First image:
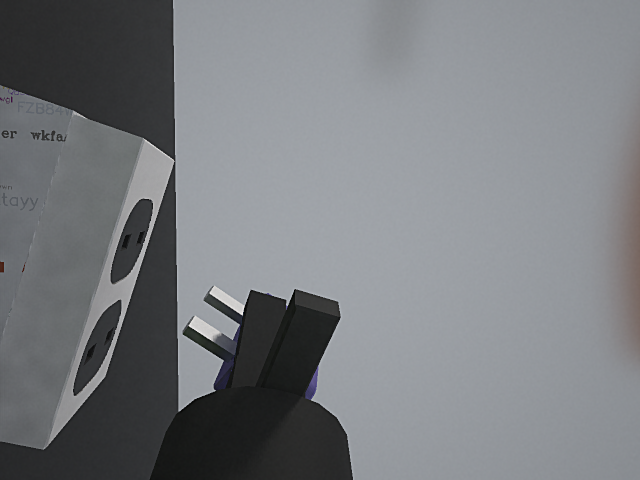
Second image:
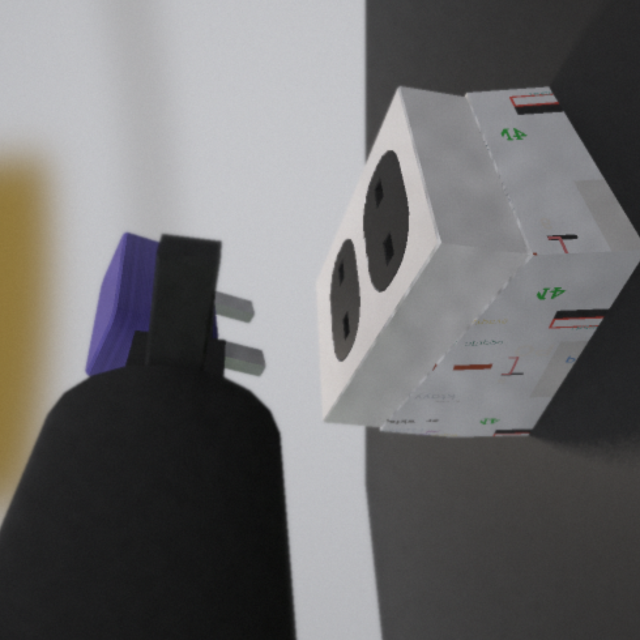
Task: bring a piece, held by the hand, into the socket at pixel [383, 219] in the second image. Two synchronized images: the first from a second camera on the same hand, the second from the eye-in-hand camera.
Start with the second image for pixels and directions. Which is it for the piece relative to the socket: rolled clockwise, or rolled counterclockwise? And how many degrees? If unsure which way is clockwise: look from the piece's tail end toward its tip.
21 degrees counterclockwise
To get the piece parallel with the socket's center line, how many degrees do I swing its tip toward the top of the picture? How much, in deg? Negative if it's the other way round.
10
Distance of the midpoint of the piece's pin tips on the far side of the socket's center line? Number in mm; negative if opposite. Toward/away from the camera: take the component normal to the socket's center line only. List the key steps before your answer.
The second image: tip at (256, 336), socket at (383, 219)
The first image: tip at (198, 307), socket at (100, 344)
Let g be the gap along the axis, d the offset away from the second image's camera, and s the offset downward in the second image
s ≈ 38.9 mm
In the second image it looks 32.6 mm out along the axis: 0.95 g + 0.32 d - 0.04 s = 32.6
In the first image it looks -19.8 mm across the axis (down is positive): -0.97 d - 0.25 s = -19.8
Solving: g = 32.5 mm, d = 10.4 mm
So: 10.4
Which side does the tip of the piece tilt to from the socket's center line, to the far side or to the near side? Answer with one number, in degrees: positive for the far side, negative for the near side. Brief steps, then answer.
If it were straight, the piece would be seen about 83° from end-on
It's seen about 67° from end-on
Its tail end leans 83 - 67 = 16° to the near side, so its tip points to the far side
So: 16
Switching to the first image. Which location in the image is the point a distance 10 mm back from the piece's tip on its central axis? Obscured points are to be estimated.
(222, 322)
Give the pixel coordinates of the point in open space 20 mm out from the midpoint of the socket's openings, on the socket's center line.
(151, 357)
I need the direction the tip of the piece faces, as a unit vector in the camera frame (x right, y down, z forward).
[-0.79, -0.58, -0.17]
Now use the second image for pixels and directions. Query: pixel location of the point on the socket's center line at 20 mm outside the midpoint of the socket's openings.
(318, 210)
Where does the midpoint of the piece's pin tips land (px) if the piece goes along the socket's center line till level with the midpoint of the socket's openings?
(361, 347)
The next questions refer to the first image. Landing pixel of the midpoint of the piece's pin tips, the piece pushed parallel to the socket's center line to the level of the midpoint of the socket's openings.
(103, 280)
